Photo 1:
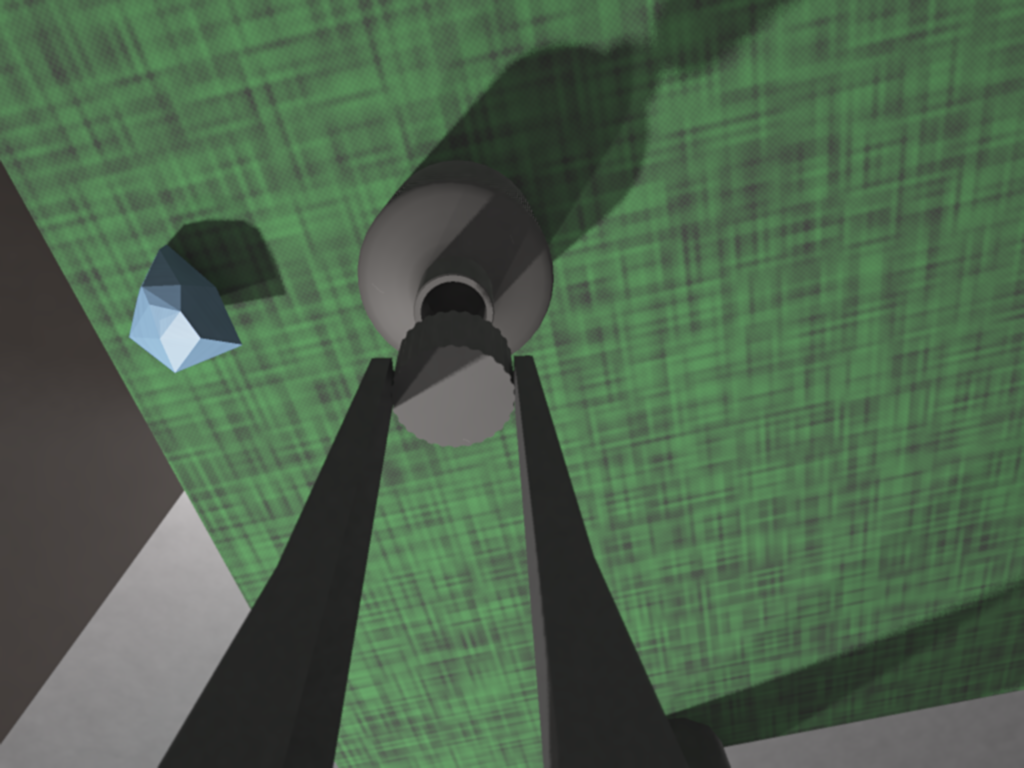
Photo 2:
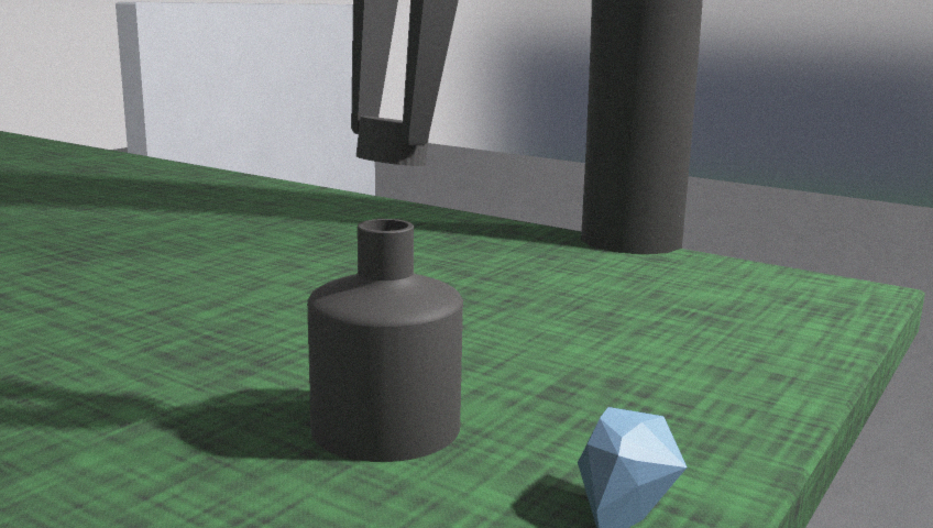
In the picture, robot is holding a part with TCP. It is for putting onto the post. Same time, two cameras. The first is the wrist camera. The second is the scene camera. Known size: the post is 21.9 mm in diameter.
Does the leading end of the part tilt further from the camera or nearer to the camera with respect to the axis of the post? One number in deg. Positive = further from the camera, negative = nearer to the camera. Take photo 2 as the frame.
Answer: -5
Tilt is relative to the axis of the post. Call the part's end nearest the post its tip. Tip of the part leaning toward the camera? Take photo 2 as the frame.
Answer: Yes
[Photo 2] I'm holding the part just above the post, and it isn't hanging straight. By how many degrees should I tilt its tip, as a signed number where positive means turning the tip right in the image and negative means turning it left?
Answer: 7°
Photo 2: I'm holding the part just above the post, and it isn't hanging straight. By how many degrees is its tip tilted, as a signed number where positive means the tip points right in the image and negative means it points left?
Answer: -7°
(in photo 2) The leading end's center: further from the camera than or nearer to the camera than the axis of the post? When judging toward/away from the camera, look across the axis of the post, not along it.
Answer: further
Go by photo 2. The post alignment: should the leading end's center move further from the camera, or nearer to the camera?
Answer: nearer
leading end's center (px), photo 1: (455, 361)
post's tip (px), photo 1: (453, 313)
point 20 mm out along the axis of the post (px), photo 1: (451, 340)
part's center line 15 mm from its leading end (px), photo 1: (453, 398)
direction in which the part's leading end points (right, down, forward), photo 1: [-0.05, -0.56, 0.83]
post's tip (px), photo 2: (385, 225)
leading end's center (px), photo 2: (390, 160)
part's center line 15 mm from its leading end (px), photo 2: (395, 121)
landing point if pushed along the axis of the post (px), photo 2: (390, 223)
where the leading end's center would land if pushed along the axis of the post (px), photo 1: (457, 325)
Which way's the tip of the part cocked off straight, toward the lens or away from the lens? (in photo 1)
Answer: Toward
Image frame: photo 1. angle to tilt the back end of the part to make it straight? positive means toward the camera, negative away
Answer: +8°
